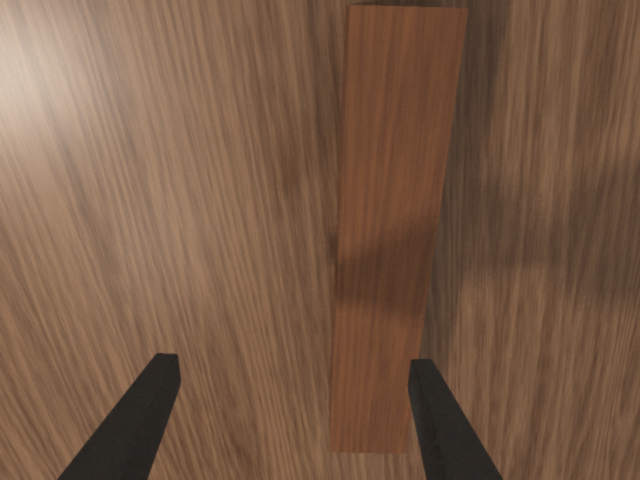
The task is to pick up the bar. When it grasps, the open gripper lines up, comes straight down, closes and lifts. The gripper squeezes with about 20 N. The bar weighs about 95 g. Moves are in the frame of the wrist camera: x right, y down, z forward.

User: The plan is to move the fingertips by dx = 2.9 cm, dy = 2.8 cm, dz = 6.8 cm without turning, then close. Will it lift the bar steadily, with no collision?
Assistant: Yes.
